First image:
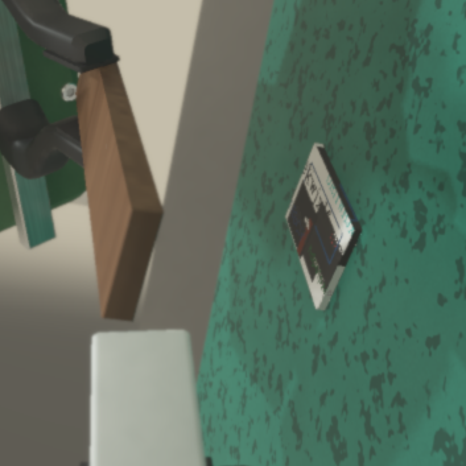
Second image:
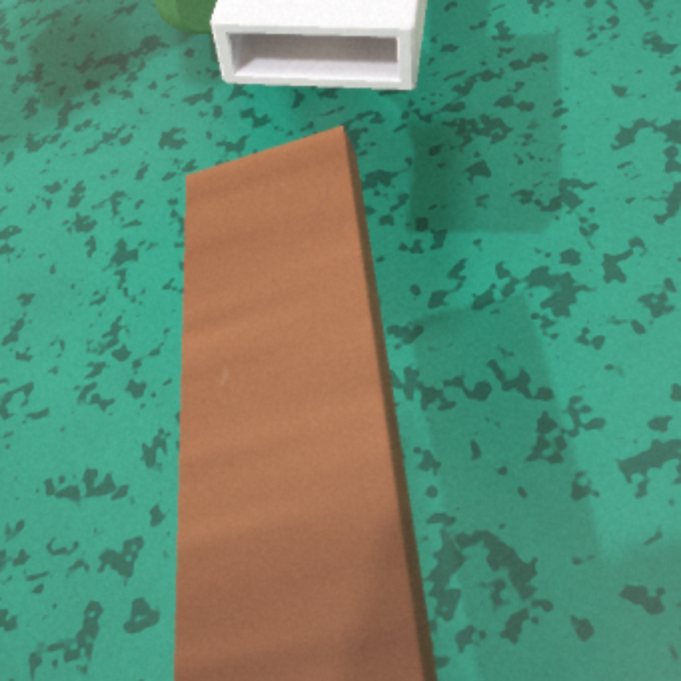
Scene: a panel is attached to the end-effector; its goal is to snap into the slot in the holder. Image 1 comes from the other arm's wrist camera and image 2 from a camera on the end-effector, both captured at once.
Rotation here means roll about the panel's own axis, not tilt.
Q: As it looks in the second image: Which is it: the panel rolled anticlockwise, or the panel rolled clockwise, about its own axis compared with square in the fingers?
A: Anticlockwise
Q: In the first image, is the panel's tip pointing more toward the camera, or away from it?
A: Toward
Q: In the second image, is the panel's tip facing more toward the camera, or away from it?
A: Away
